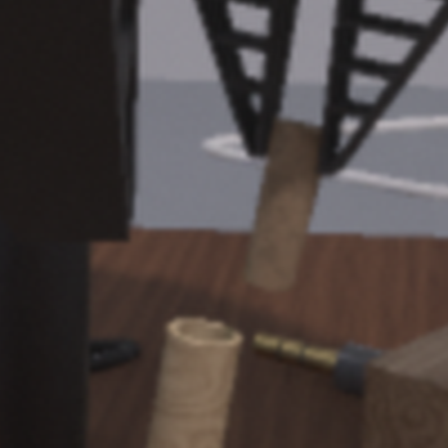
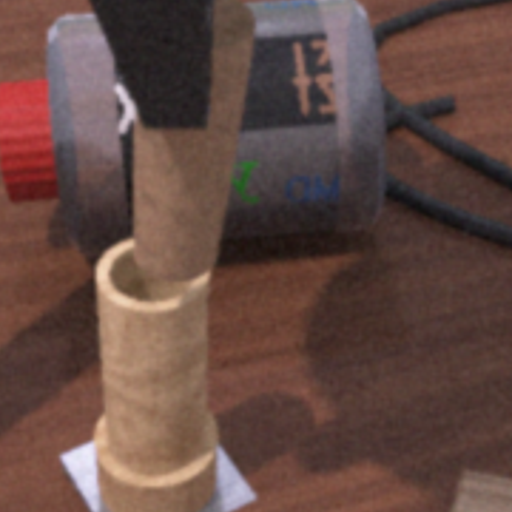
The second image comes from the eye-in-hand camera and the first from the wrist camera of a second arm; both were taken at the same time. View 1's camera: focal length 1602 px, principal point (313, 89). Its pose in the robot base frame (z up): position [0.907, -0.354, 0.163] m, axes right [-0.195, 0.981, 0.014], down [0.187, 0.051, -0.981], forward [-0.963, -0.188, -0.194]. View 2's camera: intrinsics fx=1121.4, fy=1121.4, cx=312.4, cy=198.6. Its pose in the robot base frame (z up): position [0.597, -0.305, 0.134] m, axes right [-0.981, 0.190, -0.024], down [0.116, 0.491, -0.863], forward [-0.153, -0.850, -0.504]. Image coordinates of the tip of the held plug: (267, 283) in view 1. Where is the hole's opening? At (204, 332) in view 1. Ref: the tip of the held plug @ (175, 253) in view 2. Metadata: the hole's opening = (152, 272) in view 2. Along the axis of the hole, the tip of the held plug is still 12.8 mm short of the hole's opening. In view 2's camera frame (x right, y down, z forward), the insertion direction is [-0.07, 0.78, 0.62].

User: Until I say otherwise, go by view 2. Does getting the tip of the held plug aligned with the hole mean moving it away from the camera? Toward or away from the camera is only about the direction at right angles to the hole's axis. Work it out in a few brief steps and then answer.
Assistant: View 2: tip at (175, 253), hole at (152, 272)
View 1: tip at (267, 283), hole at (204, 332)
Let g be the gap along the axis, d the offset away from view 2's camera, and s the offset to the right in view 2
s ≈ 3.0 mm
In view 2 it looks 2.3 mm out along the axis: 0.74 g + 0.67 d - 0.01 s = 2.3
In view 1 it looks 11.1 mm across the axis (right is positive): -0.96 d + 0.27 s = 11.1
Solving: g = 12.9 mm, d = -10.7 mm
So: Yes
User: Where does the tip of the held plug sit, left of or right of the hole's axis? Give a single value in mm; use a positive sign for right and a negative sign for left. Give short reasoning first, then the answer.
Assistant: Tip at (175, 253), hole at (152, 272)
Gap along the axis ≈ 12.8 mm
Pushed straight in, it lands at (175, 325)
Its miss has a component of 22.1 px right
Scale that way ≈ 7.41 px/mm
Offset = 22.1 / 7.41 = 3.0 mm
So: 3.0
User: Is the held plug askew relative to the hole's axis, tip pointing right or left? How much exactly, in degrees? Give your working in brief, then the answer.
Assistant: Tip at (175, 253)
10 mm back along its center line: (181, 192)
If it were straight, that would be at (174, 190)
The difference has a component of 6.2 px right
At about 8.39 px/mm, that's 6.2 / 8.39 = 0.7 mm
Its rear end leans asin(0.7 / 10) = 4° that way, so its tip points left
So: Left, 4°
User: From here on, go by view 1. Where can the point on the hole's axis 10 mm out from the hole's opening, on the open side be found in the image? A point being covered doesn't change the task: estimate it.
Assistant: (212, 287)
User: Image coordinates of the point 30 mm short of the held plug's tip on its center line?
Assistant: (299, 145)
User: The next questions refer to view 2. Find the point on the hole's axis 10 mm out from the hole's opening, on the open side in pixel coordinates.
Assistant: (151, 216)
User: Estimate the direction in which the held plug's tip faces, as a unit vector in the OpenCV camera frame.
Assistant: [-0.15, 0.76, 0.63]
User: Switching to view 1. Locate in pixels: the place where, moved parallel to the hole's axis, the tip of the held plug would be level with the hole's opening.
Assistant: (256, 341)
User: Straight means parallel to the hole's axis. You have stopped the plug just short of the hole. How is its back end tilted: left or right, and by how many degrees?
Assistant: Right, 3°
